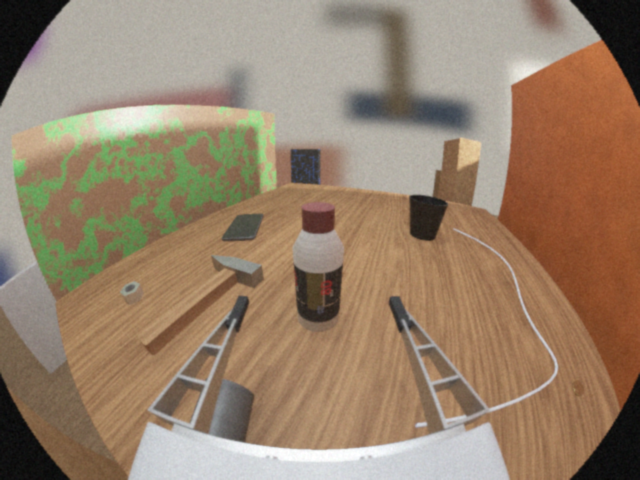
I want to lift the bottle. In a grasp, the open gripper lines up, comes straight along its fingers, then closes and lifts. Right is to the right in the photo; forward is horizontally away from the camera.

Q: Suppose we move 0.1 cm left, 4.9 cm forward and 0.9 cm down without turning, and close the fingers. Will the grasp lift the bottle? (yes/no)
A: yes

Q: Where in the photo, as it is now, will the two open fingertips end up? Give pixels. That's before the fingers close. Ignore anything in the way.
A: (264, 272) and (373, 272)

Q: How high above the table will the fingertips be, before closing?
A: 6.4 cm

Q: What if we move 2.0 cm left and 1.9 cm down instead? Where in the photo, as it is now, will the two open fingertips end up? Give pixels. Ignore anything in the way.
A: (230, 315) and (359, 319)

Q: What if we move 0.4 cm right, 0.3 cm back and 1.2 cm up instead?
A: (250, 290) and (398, 289)

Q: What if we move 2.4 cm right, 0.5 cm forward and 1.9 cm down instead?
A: (284, 314) and (410, 310)

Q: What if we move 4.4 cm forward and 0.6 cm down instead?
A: (262, 273) and (375, 273)
